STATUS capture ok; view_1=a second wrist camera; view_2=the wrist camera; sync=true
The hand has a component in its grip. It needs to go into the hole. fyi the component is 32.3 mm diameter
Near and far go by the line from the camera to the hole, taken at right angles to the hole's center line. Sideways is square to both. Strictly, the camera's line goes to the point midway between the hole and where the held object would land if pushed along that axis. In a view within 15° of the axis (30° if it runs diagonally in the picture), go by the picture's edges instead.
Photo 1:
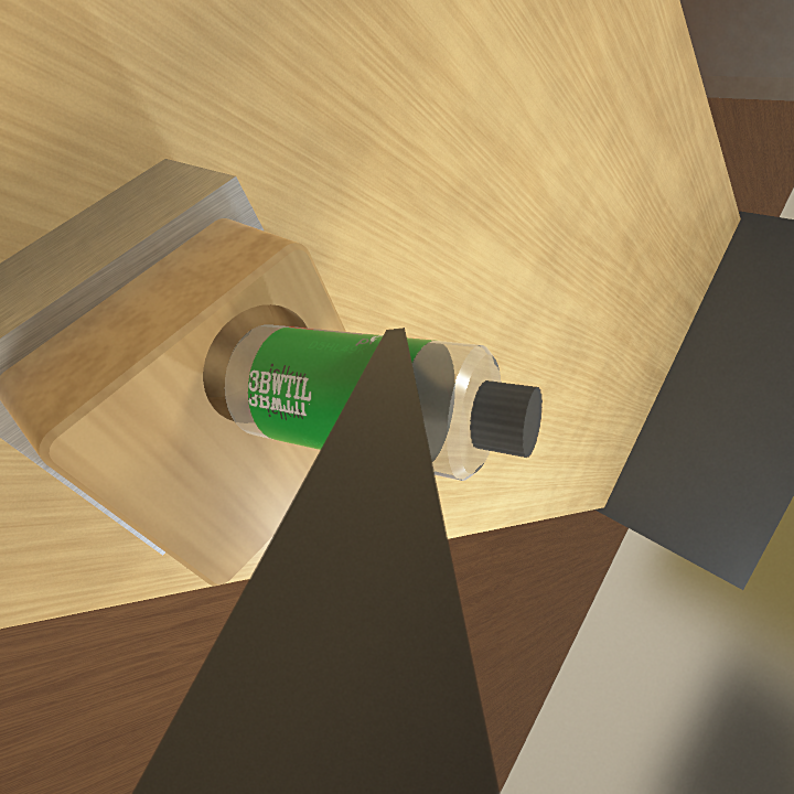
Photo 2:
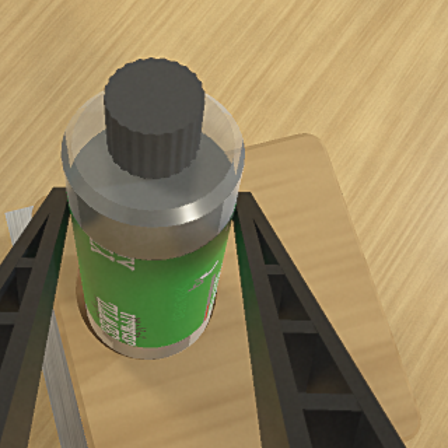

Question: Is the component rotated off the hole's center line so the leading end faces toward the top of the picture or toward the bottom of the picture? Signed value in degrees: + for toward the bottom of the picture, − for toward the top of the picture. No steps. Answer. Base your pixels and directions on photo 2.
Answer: 18

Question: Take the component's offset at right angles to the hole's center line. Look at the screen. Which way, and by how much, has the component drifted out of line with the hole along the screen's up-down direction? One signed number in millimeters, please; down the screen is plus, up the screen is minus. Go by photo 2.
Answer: +4.5 mm

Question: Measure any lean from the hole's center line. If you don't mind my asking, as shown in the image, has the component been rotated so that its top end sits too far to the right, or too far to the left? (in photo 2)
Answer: Its top end sits 5° too far to the left.

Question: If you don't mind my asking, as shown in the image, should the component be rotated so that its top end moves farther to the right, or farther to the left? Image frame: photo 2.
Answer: Its top end should move 5° farther to the right.

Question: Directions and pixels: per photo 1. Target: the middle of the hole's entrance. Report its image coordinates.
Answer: [262, 365]

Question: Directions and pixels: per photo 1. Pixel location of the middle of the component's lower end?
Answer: [261, 379]

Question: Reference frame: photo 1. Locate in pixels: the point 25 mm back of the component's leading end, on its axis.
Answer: [331, 390]

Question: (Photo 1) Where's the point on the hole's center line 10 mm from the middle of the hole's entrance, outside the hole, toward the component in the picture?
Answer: [281, 377]

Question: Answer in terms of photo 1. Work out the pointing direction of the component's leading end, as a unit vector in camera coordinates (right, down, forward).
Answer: [-0.88, -0.14, 0.45]

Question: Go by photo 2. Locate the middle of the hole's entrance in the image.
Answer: [146, 287]

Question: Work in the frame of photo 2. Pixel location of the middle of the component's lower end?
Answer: [148, 301]

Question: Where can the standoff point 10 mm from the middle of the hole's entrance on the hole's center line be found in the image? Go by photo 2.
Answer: [151, 282]

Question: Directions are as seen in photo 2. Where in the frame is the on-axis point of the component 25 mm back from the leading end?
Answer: [150, 256]

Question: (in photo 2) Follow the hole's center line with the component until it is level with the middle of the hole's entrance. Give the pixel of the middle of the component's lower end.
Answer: [146, 304]

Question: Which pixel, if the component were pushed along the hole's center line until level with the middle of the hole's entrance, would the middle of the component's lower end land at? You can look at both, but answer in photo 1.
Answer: [249, 372]

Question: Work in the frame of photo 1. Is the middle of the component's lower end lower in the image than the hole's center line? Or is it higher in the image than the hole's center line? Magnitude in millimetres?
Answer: Lower, 3.6 mm

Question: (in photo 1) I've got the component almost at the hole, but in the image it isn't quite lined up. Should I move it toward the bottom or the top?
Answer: top
